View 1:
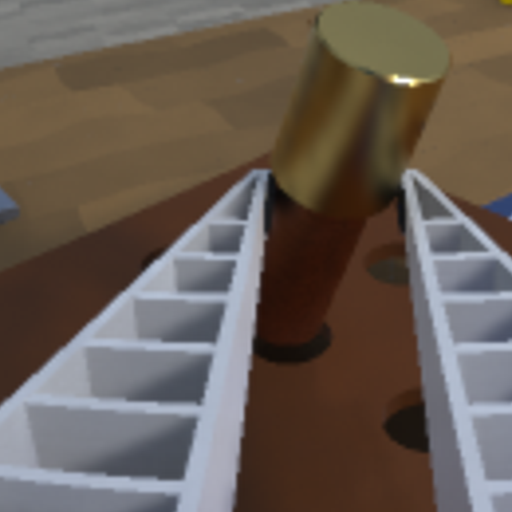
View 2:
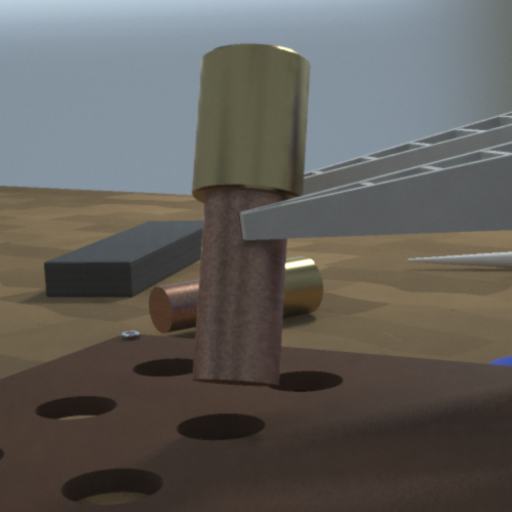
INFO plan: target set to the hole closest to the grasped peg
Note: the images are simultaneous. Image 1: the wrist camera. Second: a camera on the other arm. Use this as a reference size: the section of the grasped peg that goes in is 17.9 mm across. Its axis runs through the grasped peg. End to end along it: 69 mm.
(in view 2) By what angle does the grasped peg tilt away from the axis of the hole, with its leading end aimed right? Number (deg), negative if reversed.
-7
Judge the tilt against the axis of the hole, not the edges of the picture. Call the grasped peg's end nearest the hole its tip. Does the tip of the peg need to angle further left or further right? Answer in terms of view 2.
Further right
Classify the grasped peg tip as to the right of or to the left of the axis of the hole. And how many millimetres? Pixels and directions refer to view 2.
3.5 mm right
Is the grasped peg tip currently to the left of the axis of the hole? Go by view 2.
no
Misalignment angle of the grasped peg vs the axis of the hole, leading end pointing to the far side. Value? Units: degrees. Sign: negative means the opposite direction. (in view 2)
-18
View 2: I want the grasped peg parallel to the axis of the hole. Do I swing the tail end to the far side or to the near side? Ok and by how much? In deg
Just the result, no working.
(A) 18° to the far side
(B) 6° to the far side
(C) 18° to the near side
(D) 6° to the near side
C
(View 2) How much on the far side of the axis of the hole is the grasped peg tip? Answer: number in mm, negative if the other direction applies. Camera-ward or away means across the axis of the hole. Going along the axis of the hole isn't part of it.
-0.7
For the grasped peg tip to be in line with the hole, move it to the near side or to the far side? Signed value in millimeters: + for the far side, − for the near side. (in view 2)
+0.7
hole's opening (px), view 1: (289, 336)
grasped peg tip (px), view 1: (280, 311)
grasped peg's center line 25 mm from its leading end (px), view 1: (312, 228)
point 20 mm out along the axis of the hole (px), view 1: (286, 261)
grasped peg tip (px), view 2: (235, 382)
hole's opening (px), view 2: (220, 426)
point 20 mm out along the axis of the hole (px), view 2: (215, 332)
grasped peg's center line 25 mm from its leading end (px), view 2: (243, 263)
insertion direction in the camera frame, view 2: [0.06, 0.98, 0.17]
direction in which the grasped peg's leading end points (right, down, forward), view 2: [-0.07, 0.99, -0.14]
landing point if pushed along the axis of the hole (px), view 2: (237, 426)
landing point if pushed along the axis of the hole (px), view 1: (281, 346)
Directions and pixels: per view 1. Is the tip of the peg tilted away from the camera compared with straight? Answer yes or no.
yes
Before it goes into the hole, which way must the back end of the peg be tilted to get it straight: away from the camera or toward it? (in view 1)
The back end must be tilted 12° away from the camera.
